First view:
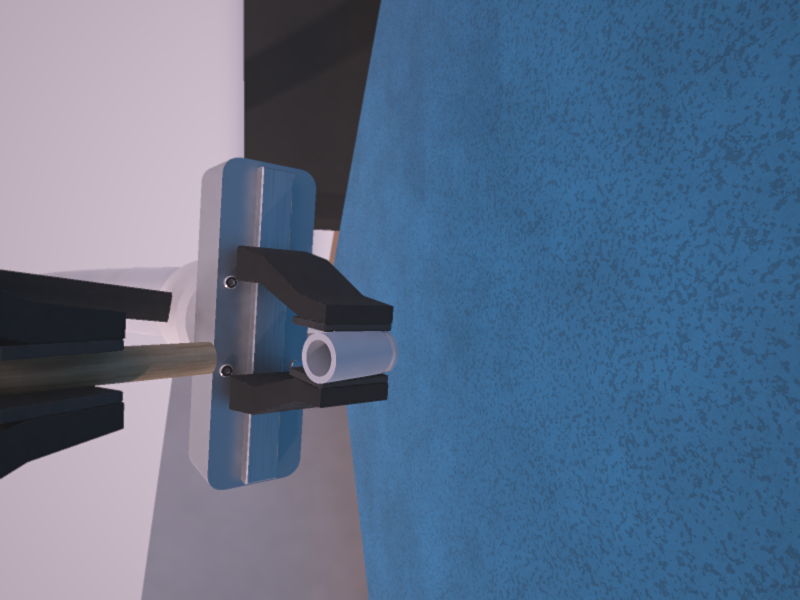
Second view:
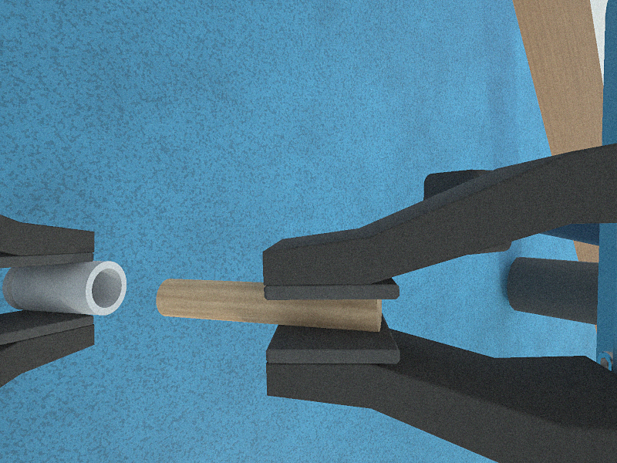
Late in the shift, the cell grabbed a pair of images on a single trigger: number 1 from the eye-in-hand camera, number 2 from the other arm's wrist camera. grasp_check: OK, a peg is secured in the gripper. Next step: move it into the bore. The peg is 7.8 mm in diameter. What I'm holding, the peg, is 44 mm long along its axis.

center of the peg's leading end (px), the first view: (208, 357)
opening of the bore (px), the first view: (318, 358)
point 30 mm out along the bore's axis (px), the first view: (216, 369)
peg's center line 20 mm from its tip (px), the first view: (118, 364)
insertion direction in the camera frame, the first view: [0.63, 0.01, 0.78]
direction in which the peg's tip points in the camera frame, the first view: [0.66, 0.01, 0.75]
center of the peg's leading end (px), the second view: (168, 297)
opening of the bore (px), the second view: (107, 287)
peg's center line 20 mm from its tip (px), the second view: (255, 302)
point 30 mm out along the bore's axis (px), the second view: (214, 292)
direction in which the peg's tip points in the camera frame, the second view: [-0.96, 0.00, 0.29]
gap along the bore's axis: 25.4 mm
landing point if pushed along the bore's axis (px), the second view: (70, 292)
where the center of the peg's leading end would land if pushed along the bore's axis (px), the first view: (292, 350)
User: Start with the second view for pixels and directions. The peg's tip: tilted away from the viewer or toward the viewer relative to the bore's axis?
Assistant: away
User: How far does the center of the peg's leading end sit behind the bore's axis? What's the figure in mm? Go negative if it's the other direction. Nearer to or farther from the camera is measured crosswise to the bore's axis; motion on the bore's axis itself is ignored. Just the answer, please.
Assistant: -11.0
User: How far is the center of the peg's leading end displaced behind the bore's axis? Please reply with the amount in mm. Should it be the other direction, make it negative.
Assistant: -11.0
